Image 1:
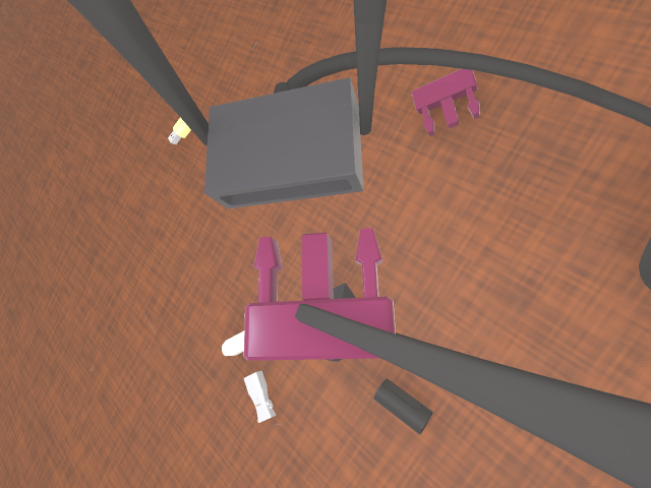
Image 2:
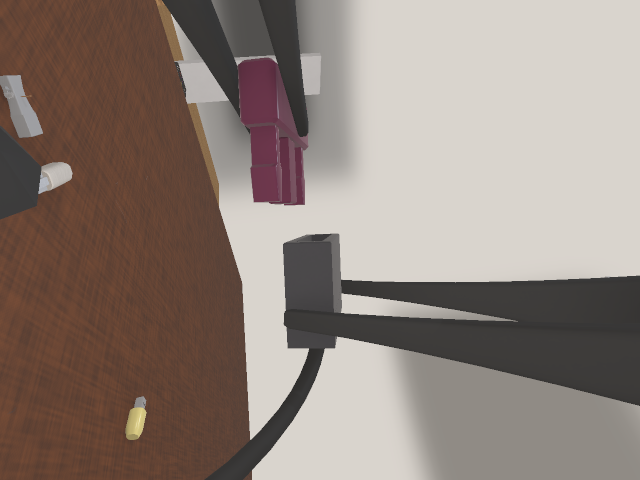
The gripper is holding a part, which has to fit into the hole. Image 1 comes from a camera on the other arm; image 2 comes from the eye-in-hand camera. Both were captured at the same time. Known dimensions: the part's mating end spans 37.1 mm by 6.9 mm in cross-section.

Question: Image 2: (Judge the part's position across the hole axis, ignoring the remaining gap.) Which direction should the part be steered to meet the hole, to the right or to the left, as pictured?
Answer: It should be steered to the right.

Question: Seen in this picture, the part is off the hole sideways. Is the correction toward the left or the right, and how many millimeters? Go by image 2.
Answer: Toward the right, 9.8 mm

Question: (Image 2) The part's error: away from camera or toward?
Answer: Toward the camera.
